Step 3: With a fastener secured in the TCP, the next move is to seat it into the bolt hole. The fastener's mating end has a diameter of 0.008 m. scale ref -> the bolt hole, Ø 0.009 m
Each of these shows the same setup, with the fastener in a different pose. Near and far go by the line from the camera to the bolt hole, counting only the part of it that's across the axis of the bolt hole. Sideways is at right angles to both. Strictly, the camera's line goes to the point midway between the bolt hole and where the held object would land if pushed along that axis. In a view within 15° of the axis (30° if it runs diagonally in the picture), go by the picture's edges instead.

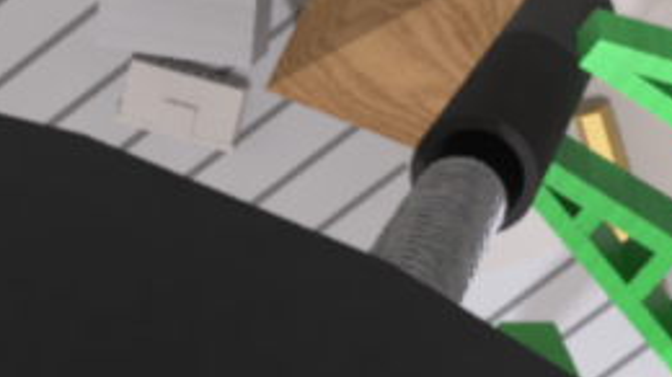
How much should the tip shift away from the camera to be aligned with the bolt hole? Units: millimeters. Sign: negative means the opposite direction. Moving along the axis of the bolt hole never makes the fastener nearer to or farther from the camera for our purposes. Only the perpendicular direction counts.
0.0

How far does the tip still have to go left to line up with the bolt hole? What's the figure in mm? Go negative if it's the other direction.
0.0

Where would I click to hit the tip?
(461, 198)

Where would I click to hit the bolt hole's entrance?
(474, 176)

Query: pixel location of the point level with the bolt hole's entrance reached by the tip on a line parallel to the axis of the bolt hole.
(474, 176)

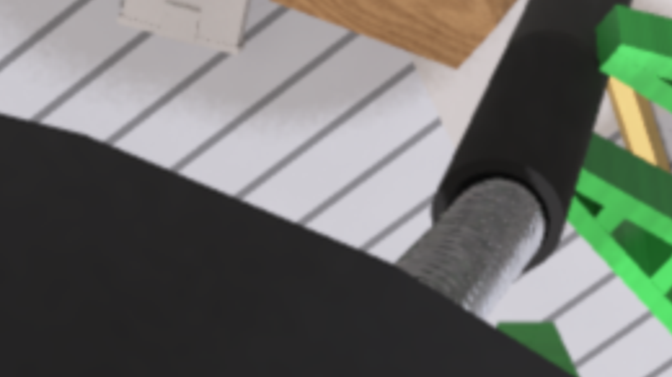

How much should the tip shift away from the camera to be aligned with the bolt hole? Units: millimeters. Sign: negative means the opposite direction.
0.2

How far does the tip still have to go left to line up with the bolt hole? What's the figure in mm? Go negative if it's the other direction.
0.3

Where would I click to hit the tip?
(500, 222)

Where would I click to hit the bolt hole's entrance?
(497, 218)

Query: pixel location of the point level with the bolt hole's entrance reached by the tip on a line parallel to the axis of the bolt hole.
(501, 217)

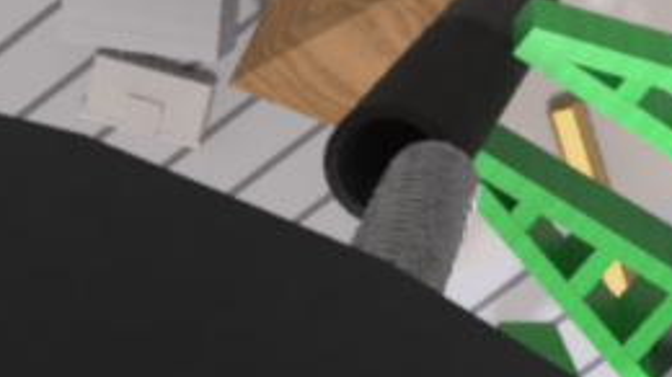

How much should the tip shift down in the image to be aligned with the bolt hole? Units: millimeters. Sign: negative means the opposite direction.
-1.1

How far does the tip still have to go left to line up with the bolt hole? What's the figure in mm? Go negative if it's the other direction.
3.9

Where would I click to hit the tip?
(434, 182)

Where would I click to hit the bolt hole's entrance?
(390, 167)

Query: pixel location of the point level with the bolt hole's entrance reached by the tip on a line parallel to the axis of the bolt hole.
(437, 178)

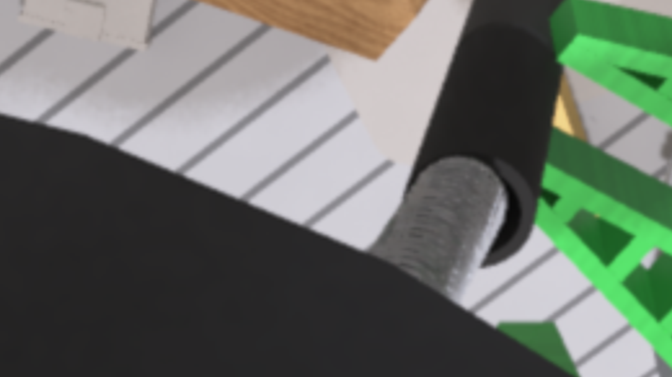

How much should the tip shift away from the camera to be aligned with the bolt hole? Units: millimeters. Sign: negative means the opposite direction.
1.4

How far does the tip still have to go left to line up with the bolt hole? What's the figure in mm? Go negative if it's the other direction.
-0.9

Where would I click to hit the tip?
(461, 198)

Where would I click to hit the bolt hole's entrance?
(468, 211)

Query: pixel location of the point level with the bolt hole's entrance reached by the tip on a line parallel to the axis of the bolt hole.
(461, 195)

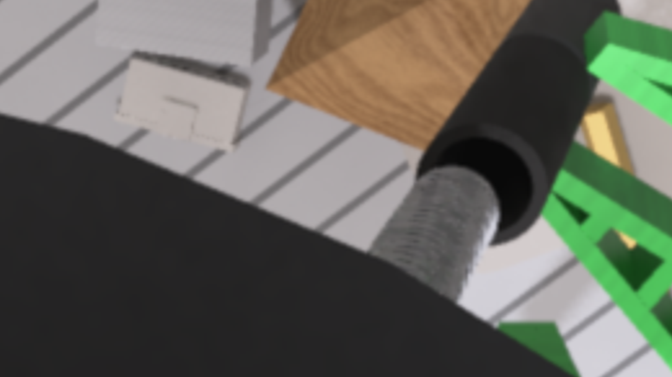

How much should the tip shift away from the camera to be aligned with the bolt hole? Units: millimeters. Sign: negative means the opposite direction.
-2.1

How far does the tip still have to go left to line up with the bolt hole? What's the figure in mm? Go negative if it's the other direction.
-1.1

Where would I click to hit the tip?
(453, 208)

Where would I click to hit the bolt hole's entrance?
(481, 185)

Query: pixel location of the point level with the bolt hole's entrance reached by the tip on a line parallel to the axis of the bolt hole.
(459, 199)

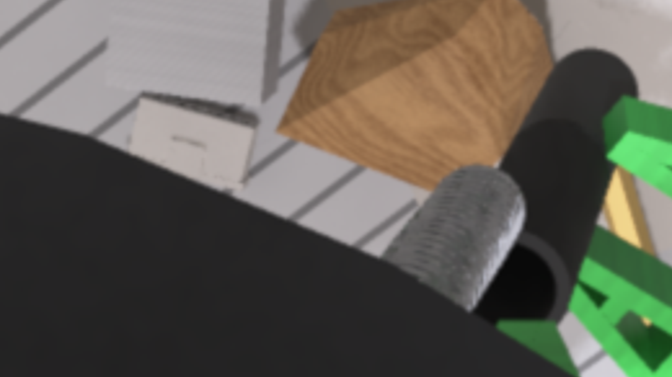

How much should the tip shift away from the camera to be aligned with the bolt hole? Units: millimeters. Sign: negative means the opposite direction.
6.2

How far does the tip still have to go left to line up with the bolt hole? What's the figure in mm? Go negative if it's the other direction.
-5.0

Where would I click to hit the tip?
(480, 206)

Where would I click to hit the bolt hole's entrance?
(505, 288)

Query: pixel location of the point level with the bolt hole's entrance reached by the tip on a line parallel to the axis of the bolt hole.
(481, 204)

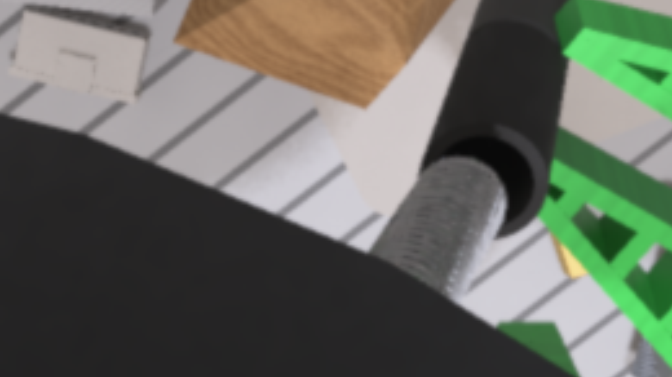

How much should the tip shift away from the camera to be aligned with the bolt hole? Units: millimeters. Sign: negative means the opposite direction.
0.6

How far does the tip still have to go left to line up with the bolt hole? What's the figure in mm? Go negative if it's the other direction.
-1.5

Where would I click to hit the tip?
(461, 198)

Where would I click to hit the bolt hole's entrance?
(483, 182)

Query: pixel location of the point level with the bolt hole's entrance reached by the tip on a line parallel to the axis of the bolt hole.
(468, 172)

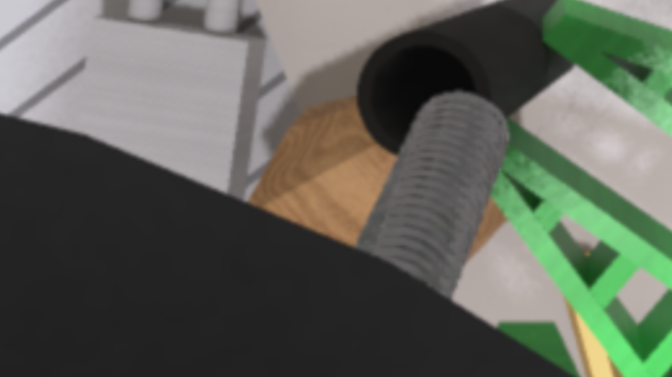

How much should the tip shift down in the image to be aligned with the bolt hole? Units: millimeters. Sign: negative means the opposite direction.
-2.6

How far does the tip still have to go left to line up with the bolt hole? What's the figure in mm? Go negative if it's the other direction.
3.8

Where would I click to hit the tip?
(463, 131)

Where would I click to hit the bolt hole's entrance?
(423, 97)

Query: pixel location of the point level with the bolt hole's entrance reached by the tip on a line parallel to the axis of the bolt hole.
(469, 126)
